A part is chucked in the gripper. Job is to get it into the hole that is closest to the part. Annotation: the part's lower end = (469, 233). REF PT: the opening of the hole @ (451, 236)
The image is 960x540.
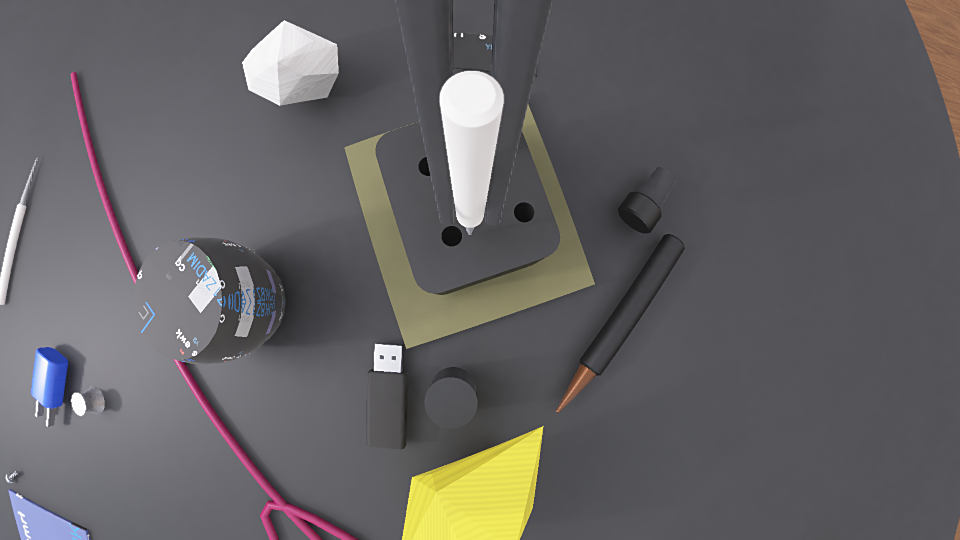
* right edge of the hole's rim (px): (462, 236)
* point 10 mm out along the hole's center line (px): (450, 231)
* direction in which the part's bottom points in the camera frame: [-0.02, 0.07, 1.00]
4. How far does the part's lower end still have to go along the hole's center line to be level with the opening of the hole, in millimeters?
Unclear when looking along the axis: roughly 0 to 16 mm. A look from the side would help.
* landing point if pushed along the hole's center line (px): (469, 235)
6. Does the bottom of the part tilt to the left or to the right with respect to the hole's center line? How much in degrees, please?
0 deg
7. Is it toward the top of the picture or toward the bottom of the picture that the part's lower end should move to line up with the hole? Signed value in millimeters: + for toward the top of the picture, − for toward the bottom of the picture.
-0.4
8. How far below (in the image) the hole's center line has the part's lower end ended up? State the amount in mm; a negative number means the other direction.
-0.4
